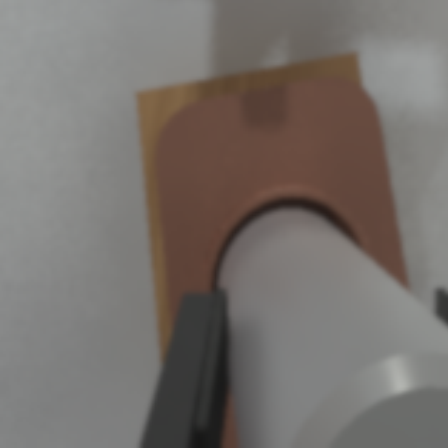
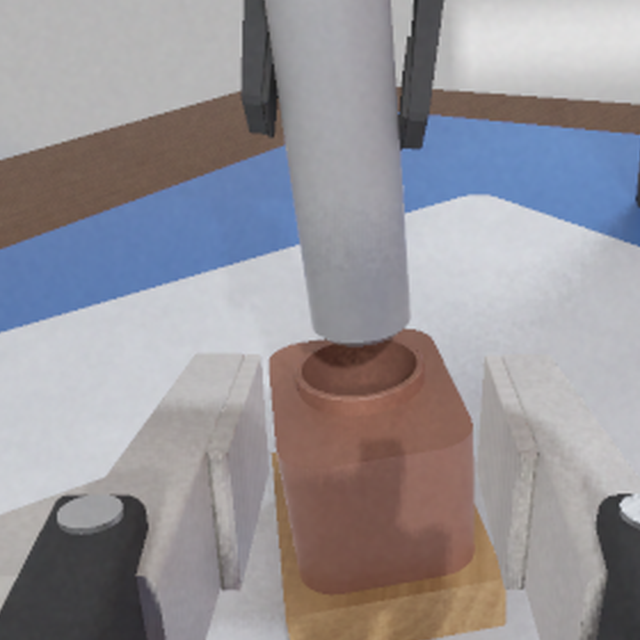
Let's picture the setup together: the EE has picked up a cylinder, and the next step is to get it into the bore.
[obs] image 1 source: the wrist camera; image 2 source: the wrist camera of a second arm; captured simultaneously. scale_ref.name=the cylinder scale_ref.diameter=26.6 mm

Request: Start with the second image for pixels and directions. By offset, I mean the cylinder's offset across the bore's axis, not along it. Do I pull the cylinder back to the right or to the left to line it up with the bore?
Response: left

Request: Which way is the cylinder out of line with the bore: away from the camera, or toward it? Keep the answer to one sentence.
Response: It is out of line toward the camera.

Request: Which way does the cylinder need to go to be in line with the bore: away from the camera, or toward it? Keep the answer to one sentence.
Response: It needs to go away from the camera.

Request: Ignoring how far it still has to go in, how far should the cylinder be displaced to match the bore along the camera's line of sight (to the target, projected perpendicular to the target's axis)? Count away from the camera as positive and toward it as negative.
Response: +2.0 mm
